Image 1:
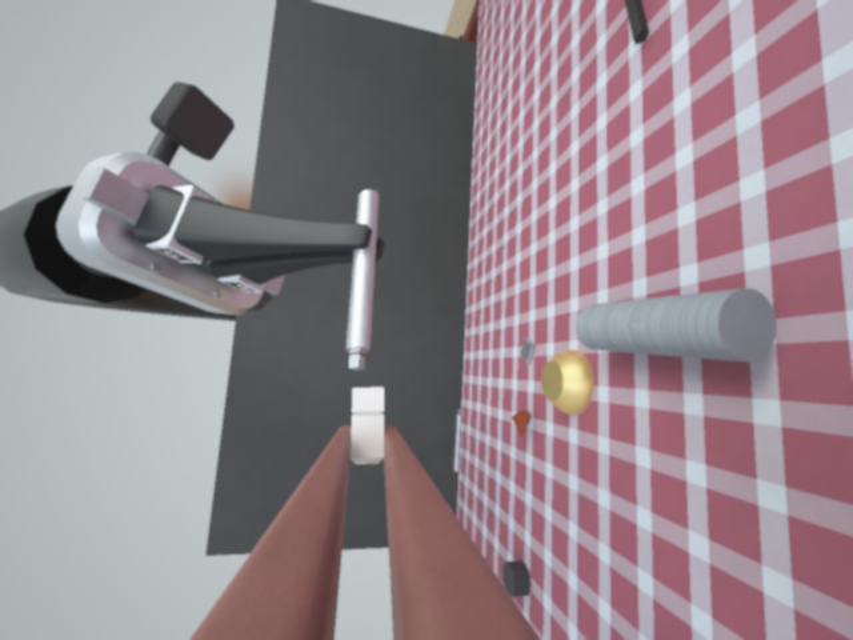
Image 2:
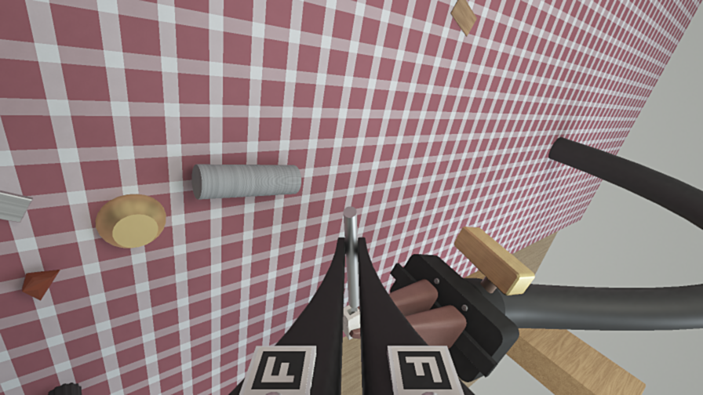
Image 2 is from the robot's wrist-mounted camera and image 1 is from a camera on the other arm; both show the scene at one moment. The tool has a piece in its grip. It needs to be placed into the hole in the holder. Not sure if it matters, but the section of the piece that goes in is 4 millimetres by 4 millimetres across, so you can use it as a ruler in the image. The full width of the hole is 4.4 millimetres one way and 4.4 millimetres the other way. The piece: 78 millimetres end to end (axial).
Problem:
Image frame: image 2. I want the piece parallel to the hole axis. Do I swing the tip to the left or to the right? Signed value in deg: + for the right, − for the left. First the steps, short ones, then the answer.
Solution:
Tip at (354, 309)
50 mm back along its center line: (351, 252)
If it were straight, that would be at (353, 254)
The difference has a component of 1.5 px to the left
At about 1.83 px/mm, that's 1.5 / 1.83 = 0.8 mm
Its back end leans asin(0.8 / 50) = 1° that way, so its tip points to the right
Final answer: -1
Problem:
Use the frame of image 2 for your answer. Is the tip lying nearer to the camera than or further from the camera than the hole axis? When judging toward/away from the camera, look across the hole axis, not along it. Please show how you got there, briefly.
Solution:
Image 2: tip at (354, 309), hole at (350, 311)
Image 1: tip at (356, 368), hole at (368, 390)
Let g be the gap along the axis, d the offset away from image 2's camera, and s the offset to the right in image 2
s ≈ 2.1 mm
In image 2 it looks 1.3 mm out along the axis: 0.56 g + 0.83 d - 0.01 s = 1.3
In image 1 it looks 7.9 mm out along the axis: 0.98 g + 0.11 d + 0.18 s = 7.9
Solving: g = 8.1 mm, d = -3.9 mm
Final answer: nearer
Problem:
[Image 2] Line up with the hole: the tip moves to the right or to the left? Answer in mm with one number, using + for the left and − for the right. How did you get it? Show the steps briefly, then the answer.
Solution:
Tip at (354, 309), hole at (350, 311)
Gap along the axis ≈ 8.0 mm
Pushed straight in, it lands at (354, 316)
Its miss has a component of 3.3 px to the right
Scale that way ≈ 1.53 px/mm
Offset = 3.3 / 1.53 = 2.2 mm
Final answer: 2.2
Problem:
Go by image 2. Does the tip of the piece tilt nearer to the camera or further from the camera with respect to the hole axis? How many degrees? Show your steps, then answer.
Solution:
Tip at (354, 309)
50 mm back along its center line: (351, 252)
If it were straight, that would be at (353, 254)
The difference has a component of 2.3 px further from the camera
At about 1.35 px/mm, that's 2.3 / 1.35 = 1.7 mm
Its back end leans asin(1.7 / 50) = 2° that way, so its tip points nearer to the camera
Final answer: nearer, 2°
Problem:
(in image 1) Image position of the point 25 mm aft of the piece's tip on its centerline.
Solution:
(361, 305)
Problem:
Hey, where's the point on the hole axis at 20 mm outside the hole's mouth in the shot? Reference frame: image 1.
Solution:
(369, 337)
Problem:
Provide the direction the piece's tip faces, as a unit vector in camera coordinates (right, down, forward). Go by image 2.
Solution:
[0.03, 0.82, 0.57]
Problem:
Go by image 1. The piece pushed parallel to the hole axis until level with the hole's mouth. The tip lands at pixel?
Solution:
(355, 390)
